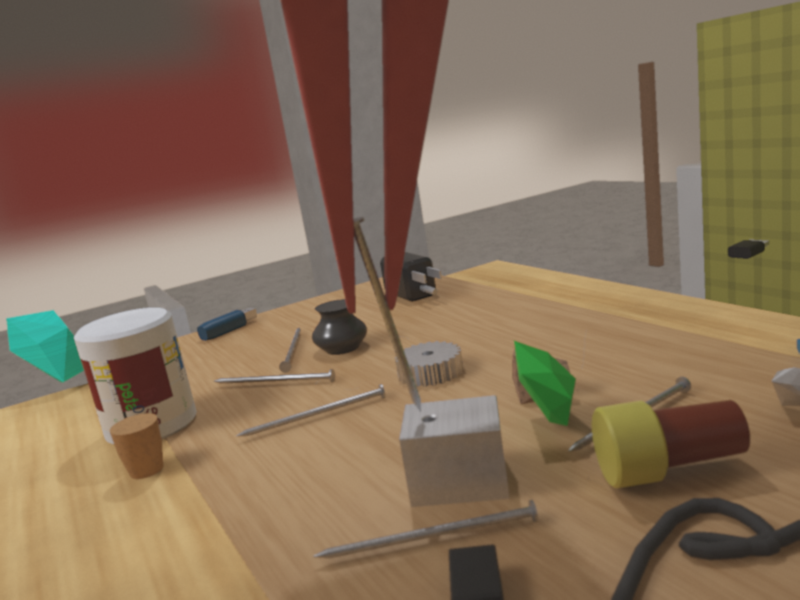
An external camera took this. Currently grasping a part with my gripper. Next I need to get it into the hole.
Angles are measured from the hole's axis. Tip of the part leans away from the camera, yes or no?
Yes
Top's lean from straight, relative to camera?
2° toward the camera.
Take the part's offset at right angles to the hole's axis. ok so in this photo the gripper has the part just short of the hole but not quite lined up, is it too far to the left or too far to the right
too far to the left
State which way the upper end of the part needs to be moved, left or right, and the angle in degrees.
Right, 9 degrees
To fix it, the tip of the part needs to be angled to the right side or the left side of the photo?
It needs to be angled to the left side.
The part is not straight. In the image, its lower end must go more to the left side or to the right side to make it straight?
left
